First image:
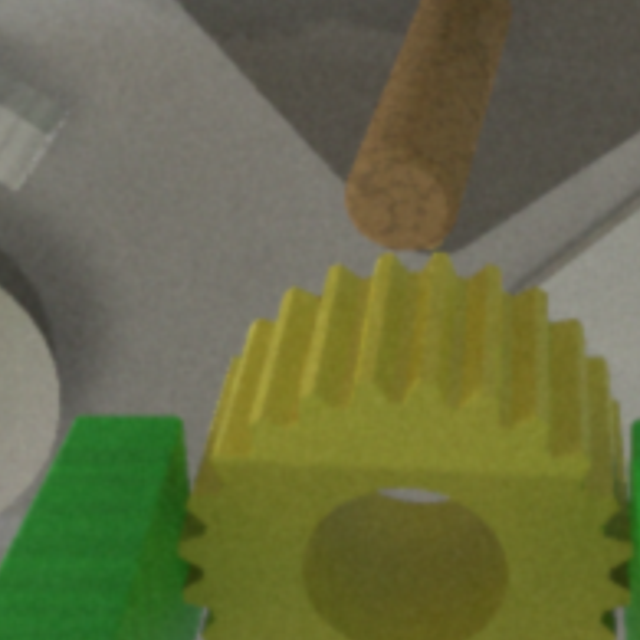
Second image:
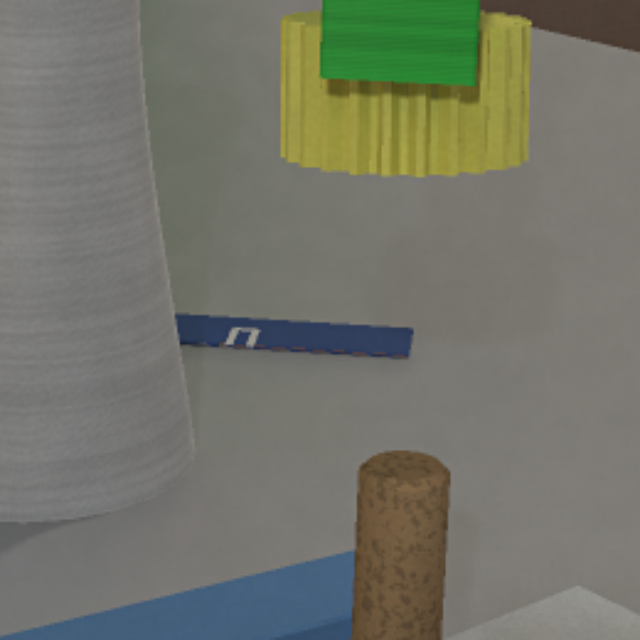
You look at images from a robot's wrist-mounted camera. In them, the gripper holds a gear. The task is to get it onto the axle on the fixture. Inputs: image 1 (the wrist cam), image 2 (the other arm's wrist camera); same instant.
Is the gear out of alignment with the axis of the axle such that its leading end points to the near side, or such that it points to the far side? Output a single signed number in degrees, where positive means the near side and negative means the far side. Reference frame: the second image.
+5
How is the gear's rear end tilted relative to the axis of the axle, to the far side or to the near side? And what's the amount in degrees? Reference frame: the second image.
far side, 5°
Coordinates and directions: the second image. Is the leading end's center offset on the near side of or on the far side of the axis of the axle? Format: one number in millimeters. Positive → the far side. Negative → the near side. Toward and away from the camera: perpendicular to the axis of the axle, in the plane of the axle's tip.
+9
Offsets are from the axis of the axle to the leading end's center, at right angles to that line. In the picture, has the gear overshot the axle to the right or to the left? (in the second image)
It has overshot to the left.
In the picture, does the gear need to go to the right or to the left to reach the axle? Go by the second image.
It needs to go to the right.
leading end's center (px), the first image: (420,427)
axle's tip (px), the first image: (399,206)
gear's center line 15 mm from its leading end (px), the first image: (408,541)
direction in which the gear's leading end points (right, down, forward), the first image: [0.03, -0.40, 0.92]
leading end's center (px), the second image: (404,156)
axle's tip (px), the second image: (404,465)
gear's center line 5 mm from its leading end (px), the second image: (405,119)
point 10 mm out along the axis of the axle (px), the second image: (408,396)
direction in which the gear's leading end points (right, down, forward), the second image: [-0.02, 0.99, 0.16]
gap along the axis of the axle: 42 mm
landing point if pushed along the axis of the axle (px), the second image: (391,440)
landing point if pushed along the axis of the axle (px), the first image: (480,192)
